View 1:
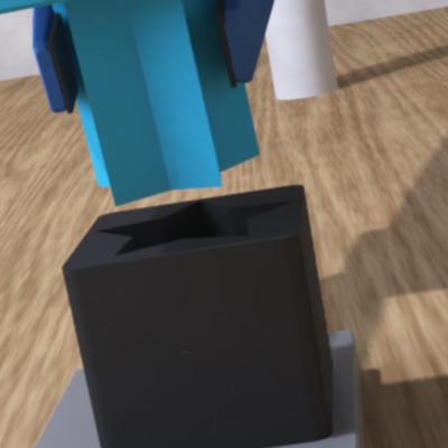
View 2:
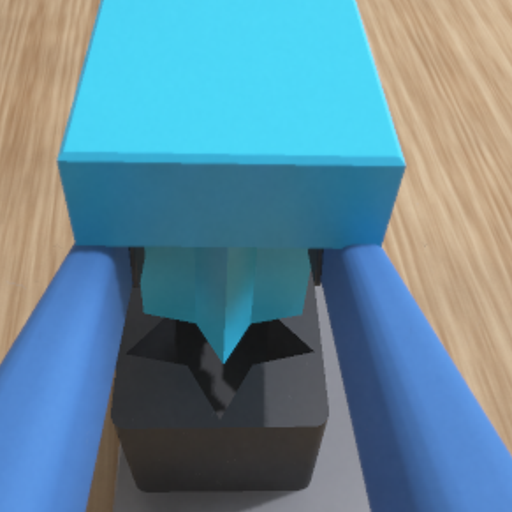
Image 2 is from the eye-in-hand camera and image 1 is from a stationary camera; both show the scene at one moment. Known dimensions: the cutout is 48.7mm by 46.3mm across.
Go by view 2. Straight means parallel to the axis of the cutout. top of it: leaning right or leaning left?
right
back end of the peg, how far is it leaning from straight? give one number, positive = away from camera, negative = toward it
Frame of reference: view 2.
+3°
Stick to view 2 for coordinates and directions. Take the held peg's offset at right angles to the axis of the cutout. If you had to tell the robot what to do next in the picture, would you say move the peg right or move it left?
I'd say move it left.
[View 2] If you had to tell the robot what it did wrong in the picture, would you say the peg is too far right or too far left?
I'd say it's too far right.
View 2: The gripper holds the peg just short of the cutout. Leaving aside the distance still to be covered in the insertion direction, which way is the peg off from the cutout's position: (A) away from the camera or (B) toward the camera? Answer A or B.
A
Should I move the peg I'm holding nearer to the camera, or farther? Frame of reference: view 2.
I should move it nearer.
